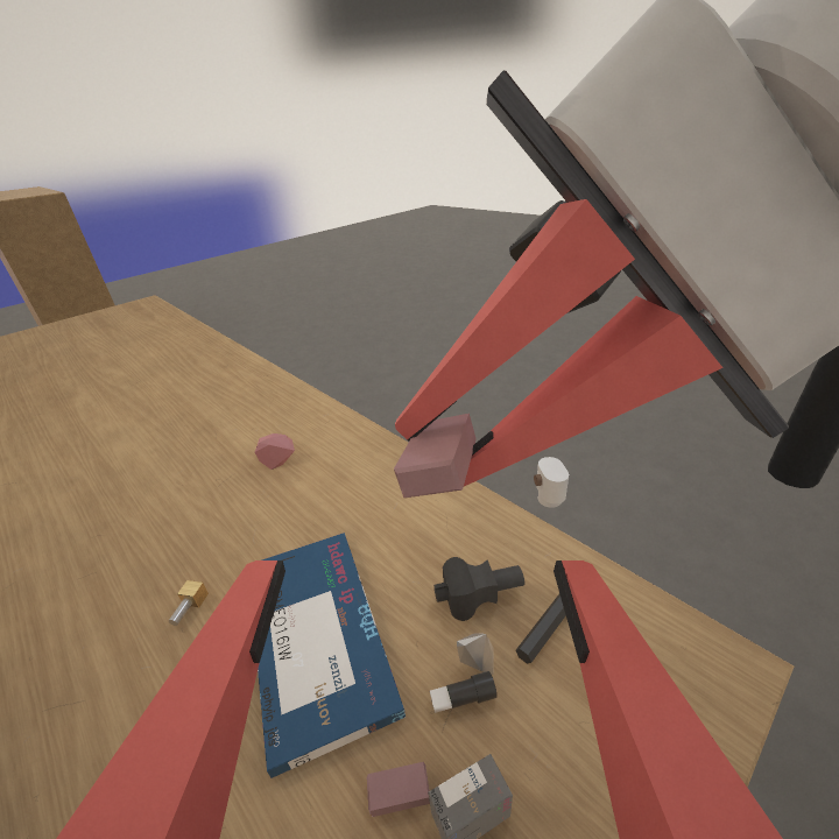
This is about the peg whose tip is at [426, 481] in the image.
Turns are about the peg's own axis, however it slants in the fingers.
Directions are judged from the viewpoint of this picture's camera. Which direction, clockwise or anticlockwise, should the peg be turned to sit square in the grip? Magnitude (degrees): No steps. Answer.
28° anticlockwise
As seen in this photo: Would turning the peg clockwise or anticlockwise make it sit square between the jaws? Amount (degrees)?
28° anticlockwise
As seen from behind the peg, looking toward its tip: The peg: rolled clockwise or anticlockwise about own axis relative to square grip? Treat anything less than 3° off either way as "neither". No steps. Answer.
Anticlockwise
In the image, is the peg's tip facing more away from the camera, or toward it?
Toward
